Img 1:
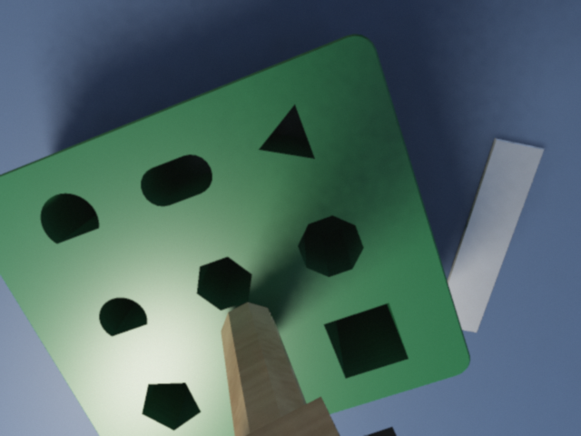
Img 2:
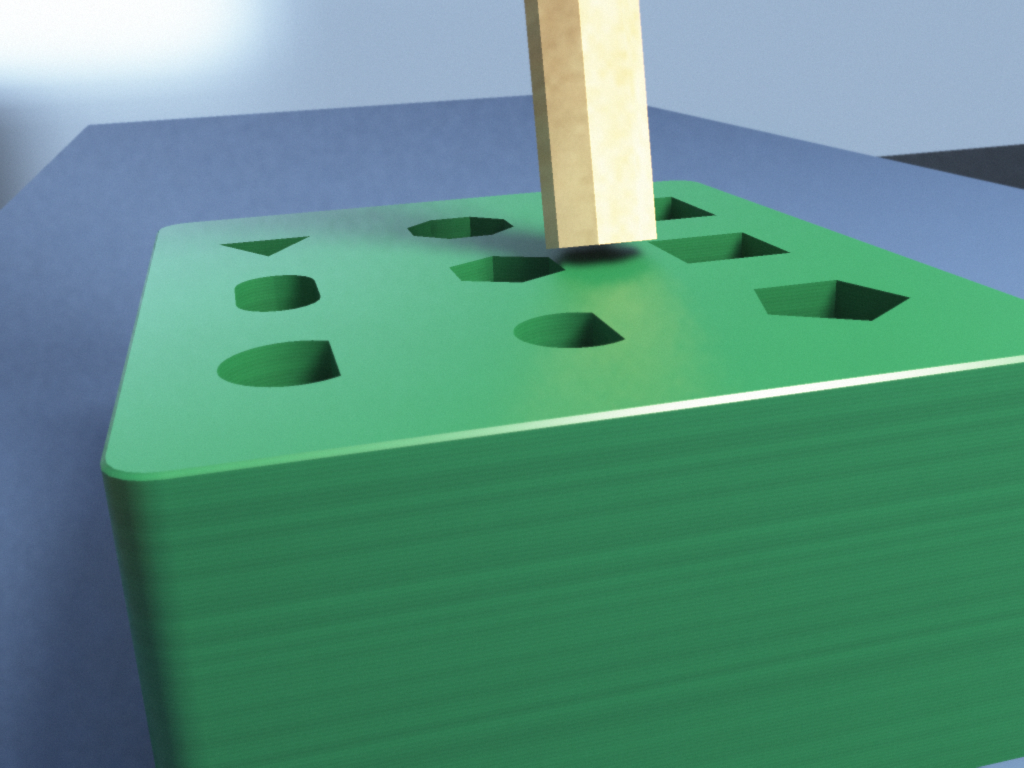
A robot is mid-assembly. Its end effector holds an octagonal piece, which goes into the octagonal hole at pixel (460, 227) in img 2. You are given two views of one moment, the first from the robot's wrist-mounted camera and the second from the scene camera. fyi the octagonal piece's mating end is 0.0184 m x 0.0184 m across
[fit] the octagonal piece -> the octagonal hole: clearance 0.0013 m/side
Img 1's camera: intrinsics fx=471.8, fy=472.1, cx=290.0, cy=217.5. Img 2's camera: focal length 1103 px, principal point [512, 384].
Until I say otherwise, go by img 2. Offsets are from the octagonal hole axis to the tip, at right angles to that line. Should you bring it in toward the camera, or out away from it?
Out away from it
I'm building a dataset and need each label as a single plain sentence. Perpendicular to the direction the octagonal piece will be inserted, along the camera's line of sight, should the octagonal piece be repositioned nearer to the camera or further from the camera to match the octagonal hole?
It should be repositioned further from the camera.
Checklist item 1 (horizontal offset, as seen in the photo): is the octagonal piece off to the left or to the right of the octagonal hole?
Right
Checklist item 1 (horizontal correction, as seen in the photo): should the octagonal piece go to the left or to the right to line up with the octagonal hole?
Left
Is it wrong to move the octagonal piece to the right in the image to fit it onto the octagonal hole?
Yes
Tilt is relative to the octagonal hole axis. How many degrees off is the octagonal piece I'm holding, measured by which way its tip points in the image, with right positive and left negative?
3°
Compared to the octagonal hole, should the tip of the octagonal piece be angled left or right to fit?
Left.
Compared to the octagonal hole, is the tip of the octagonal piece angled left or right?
Right.
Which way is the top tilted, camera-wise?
Away from the camera.
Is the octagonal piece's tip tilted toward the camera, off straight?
Yes.
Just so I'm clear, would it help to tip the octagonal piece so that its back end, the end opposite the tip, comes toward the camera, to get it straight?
Yes
